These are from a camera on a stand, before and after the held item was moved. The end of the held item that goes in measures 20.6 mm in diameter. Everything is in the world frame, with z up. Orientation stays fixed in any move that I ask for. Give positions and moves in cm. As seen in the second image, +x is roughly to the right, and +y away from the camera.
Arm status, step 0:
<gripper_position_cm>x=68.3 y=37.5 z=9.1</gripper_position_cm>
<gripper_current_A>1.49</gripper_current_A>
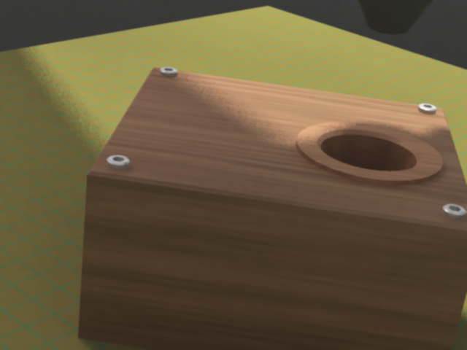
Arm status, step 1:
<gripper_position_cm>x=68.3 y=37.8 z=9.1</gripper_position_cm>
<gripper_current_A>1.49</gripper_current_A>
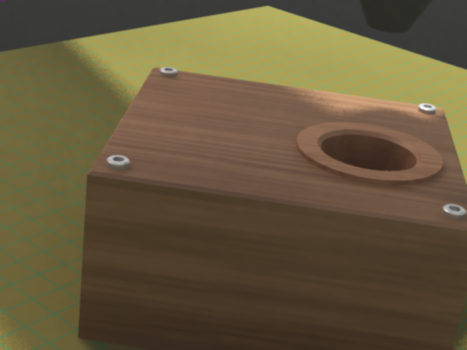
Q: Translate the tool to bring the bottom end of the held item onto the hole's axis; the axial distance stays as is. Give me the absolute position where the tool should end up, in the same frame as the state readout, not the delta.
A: x=68.4 y=37.9 z=9.1
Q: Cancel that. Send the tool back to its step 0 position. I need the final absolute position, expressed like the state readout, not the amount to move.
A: x=68.3 y=37.5 z=9.1
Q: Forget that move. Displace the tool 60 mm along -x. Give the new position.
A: x=62.3 y=37.8 z=9.1
